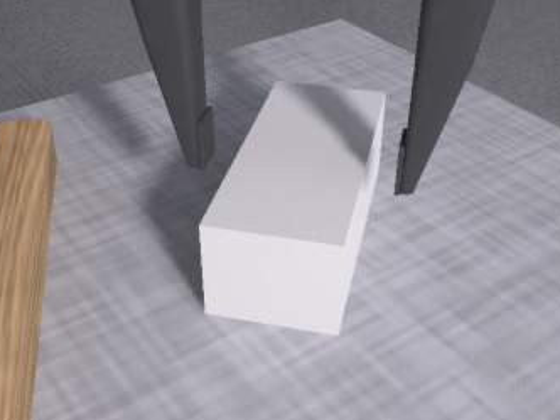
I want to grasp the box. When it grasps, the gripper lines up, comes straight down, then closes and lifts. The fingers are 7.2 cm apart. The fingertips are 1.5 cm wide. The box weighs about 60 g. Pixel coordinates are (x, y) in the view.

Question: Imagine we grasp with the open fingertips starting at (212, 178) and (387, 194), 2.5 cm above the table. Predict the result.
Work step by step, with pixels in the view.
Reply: Way in: clear.
The fingers overlap it by 1.6 cm from their tips.
Width at the pads: 5.0 cm
Once gripped, the pads press on it head-on.
Weight: about 60 g
Center of mass: (303, 192), 0.2 cm horizontally from the middle of where it's gripped
The pads can hold that.
Answer: It's held firmly, and lifts cleanly.
